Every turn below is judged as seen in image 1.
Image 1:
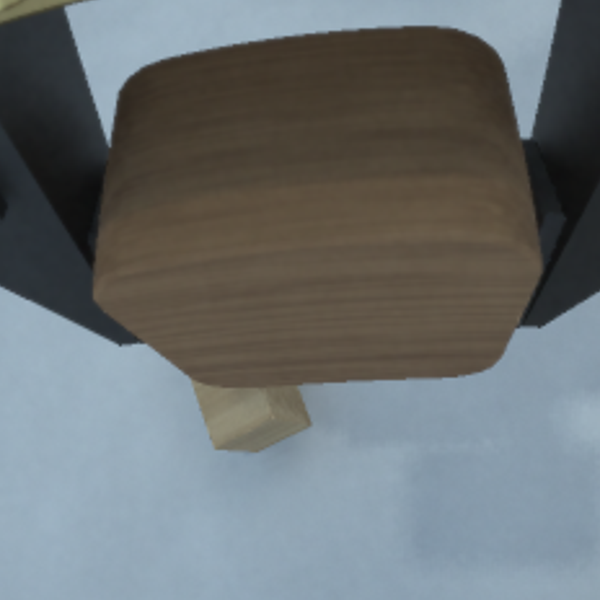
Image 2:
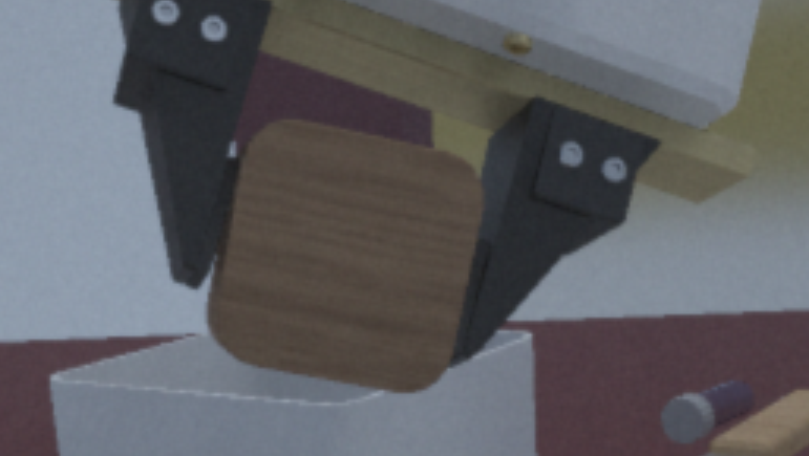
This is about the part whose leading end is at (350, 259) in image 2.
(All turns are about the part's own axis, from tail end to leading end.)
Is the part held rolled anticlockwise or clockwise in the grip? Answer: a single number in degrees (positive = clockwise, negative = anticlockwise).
-6

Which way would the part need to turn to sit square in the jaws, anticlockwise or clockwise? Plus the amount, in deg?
Clockwise, 6°
